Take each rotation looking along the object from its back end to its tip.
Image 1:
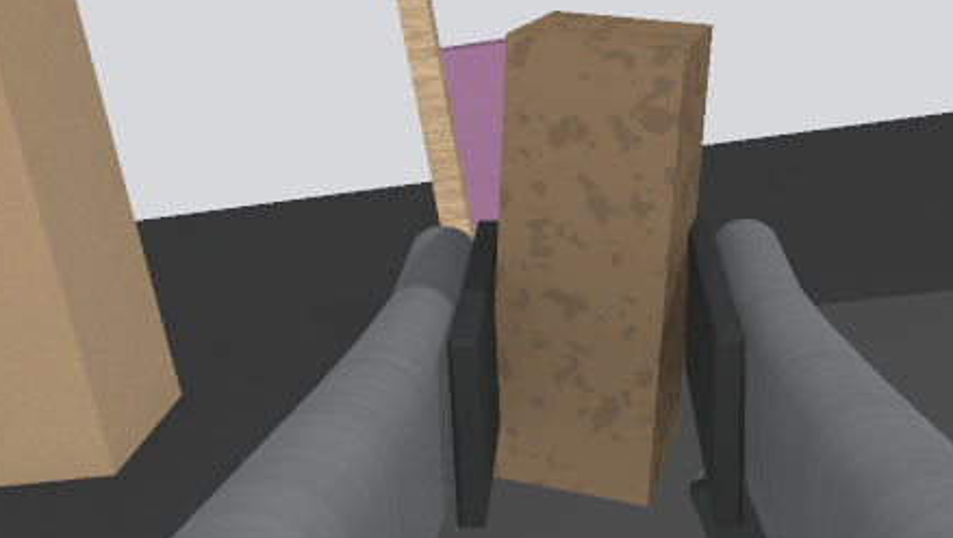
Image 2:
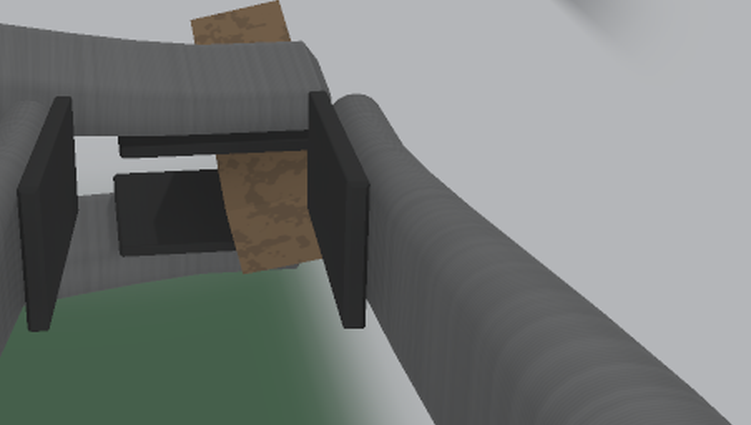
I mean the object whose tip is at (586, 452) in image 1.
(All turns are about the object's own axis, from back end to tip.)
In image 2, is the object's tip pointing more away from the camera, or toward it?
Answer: Toward

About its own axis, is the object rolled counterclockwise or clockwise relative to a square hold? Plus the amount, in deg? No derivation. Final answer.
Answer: 14° clockwise
